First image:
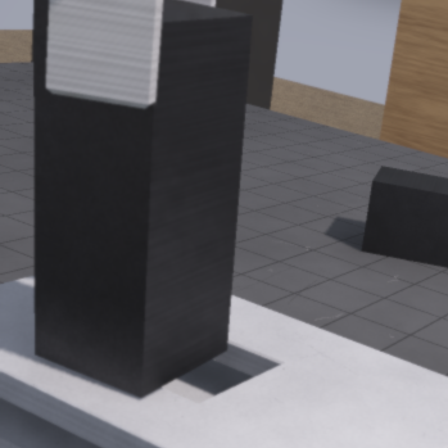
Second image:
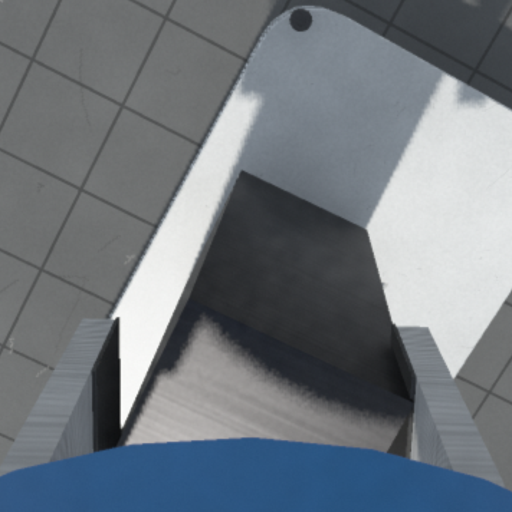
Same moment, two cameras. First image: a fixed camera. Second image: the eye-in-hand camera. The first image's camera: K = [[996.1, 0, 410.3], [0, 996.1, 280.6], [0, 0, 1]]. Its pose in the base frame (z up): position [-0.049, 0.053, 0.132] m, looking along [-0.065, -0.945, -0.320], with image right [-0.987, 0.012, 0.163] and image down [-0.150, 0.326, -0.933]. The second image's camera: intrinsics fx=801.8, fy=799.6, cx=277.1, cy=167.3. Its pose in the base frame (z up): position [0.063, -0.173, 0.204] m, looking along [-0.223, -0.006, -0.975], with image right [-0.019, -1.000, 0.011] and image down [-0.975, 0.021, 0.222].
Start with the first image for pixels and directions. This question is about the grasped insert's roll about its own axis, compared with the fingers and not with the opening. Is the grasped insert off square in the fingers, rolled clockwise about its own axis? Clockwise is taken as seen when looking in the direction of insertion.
Yes

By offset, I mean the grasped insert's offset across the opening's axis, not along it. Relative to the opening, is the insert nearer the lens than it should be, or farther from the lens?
Nearer

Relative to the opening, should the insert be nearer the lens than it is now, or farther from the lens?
Farther

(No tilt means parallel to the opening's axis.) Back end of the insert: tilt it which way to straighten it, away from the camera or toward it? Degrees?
Away from the camera, 2°

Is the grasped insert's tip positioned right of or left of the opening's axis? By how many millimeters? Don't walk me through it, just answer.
Left, 13.8 mm

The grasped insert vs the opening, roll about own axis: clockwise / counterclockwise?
Counterclockwise

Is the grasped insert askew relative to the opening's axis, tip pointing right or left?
Right

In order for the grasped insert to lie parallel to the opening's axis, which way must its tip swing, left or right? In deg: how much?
Left, 2°
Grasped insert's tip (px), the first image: (134, 352)
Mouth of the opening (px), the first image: (190, 359)
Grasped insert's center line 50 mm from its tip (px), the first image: (141, 155)
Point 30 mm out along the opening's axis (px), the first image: (202, 246)
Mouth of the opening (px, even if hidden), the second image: (292, 309)
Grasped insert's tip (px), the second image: (274, 259)
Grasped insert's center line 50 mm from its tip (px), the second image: (262, 348)
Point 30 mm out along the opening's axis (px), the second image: (296, 367)
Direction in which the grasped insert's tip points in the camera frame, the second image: [0.04, -0.20, 0.98]
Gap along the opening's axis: 1.5 mm
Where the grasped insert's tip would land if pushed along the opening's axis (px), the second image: (274, 257)
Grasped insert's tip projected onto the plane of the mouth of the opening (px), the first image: (133, 358)
